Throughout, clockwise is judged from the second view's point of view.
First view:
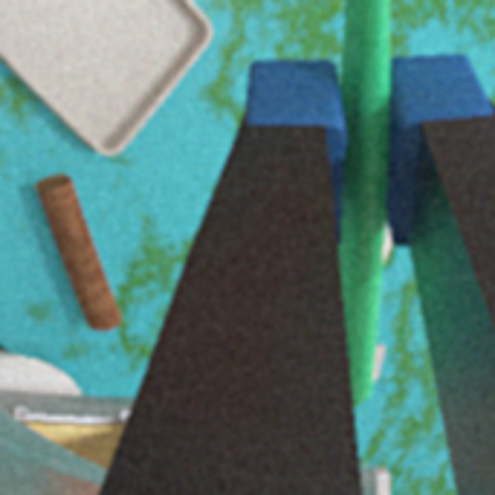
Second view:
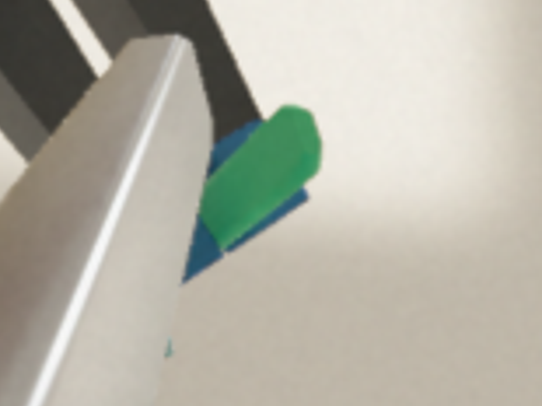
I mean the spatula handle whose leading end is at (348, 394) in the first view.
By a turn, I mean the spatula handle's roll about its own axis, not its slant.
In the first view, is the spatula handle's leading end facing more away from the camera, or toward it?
away
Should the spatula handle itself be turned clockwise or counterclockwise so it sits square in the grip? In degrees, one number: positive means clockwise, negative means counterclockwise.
-17
